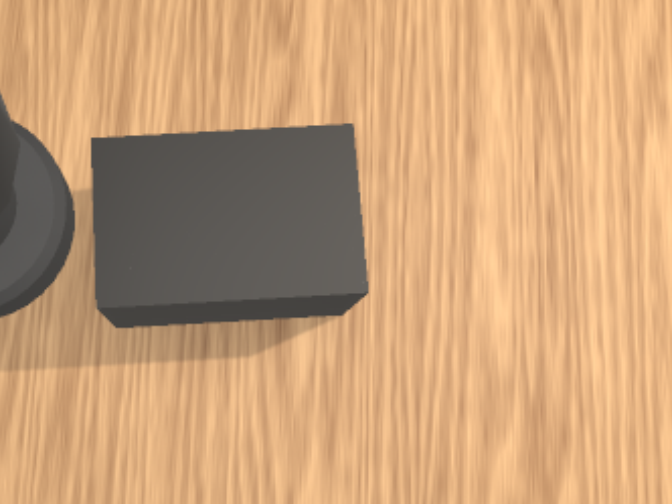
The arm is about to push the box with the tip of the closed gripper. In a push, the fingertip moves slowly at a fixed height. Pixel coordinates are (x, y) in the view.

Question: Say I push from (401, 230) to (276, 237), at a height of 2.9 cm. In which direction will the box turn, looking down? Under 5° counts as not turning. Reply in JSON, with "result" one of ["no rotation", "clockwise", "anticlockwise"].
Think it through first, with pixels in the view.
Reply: In the view, it goes mostly left.
The center of mass is at (226, 233). Projected to the push's height, it's at (225, 240).
The push's line passes through the center of mass.
Pushing left, through the center of mass, slides it with almost no turn.
Answer: {"result": "no rotation"}
